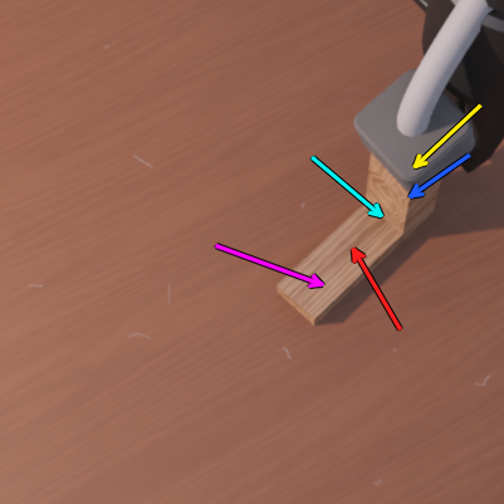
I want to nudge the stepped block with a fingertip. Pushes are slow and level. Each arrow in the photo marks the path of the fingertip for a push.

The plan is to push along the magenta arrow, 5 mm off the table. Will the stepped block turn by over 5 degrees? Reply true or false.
true
